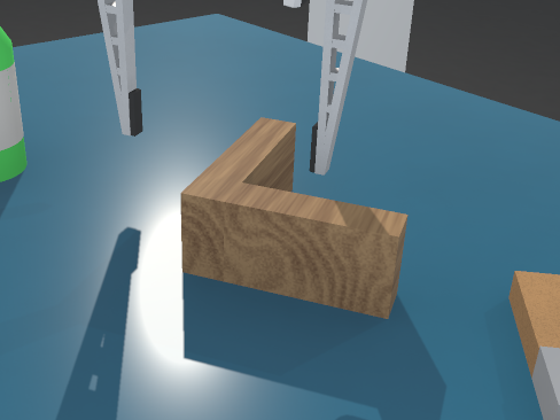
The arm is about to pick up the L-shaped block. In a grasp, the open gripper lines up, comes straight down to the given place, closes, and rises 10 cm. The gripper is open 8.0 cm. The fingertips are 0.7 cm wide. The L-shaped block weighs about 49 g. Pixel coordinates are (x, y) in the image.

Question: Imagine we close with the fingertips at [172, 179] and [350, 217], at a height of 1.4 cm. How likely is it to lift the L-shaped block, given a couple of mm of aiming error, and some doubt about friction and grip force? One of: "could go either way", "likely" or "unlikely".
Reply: likely
